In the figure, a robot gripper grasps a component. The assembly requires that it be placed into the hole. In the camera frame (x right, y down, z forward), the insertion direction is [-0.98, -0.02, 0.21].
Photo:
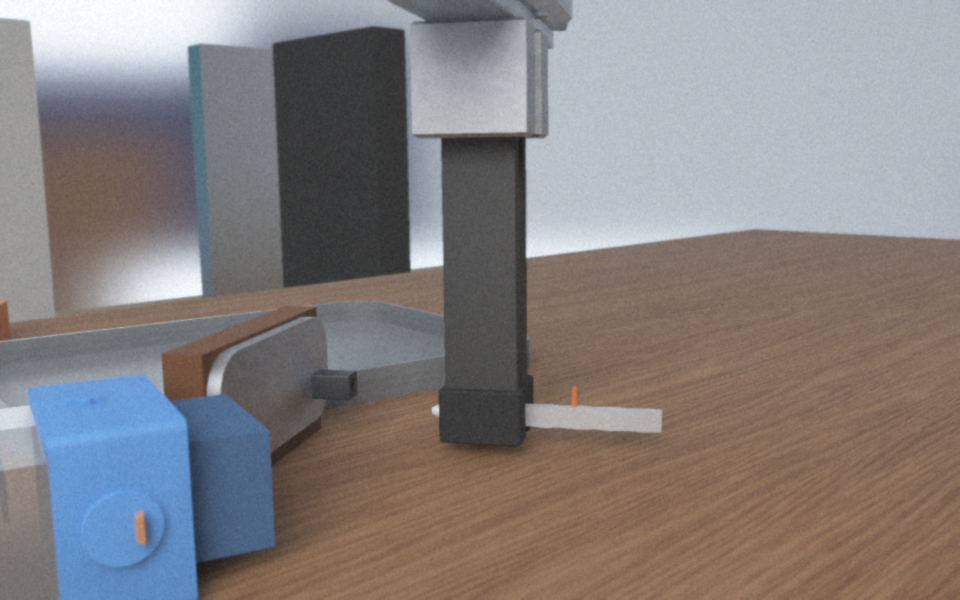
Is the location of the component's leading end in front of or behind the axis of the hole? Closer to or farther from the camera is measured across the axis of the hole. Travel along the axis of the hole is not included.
behind
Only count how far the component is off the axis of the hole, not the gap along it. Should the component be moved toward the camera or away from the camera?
toward the camera
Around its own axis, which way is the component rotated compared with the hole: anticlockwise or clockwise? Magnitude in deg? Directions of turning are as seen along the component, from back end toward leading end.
Hard to tell from this view: somewhere between 15° clockwise and 18° anticlockwise. A closer look or another angle would help.
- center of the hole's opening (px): (353, 385)
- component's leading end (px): (432, 410)
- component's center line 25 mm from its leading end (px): (514, 414)
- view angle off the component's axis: 75°
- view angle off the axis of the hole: 70°
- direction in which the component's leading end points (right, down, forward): [-0.98, -0.02, 0.21]
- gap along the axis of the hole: 24.5 mm
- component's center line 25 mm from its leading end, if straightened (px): (514, 414)
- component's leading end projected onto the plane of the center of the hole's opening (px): (355, 407)
